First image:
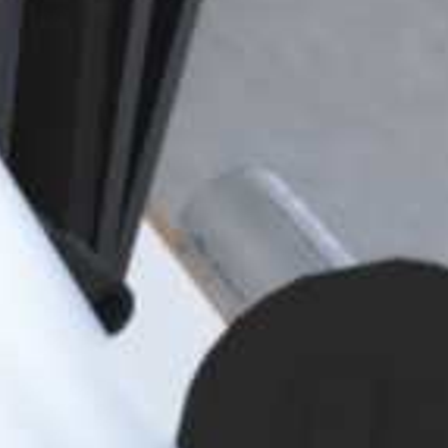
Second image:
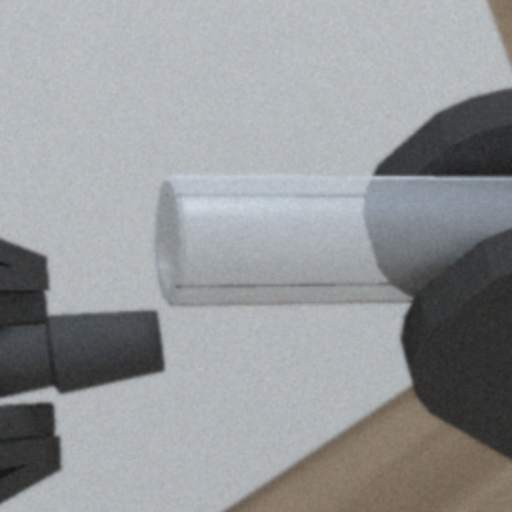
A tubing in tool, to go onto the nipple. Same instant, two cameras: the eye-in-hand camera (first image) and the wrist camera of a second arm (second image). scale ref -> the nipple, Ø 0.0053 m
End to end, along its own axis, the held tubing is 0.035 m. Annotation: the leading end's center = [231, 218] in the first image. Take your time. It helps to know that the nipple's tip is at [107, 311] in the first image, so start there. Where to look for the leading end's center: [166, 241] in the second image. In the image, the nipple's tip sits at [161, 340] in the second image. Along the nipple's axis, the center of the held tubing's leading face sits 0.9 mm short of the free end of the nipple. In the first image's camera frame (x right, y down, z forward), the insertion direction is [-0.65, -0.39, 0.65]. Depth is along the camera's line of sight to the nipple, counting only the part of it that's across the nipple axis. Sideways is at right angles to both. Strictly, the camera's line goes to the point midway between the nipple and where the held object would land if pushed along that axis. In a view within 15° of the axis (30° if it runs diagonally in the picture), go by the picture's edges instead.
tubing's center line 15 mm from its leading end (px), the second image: [398, 240]
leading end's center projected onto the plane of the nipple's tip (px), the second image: [152, 242]
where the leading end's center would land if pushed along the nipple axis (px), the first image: [223, 213]
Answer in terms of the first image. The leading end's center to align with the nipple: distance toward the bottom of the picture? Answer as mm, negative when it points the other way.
10
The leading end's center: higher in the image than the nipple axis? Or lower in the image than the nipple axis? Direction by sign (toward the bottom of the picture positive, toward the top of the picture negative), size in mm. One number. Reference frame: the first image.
-10
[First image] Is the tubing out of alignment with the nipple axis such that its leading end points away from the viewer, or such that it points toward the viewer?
away
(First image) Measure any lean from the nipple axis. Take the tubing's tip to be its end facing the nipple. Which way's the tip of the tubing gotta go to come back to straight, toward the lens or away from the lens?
Toward
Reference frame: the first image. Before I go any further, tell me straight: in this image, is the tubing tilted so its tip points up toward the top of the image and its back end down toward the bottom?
Yes
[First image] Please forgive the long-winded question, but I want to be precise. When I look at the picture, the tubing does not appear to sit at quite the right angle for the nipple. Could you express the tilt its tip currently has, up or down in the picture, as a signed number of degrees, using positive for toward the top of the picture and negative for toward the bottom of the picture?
+11.3°
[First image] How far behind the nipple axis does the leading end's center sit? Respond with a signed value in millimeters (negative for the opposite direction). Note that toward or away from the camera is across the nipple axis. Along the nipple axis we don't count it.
3
